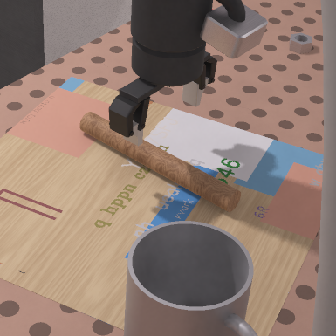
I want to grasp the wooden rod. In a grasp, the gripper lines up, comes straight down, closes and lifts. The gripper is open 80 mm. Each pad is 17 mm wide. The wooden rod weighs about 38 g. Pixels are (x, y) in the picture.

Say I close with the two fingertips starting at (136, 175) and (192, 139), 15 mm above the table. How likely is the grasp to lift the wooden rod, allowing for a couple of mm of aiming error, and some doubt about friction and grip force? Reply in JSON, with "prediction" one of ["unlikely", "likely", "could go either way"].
{"prediction": "could go either way"}
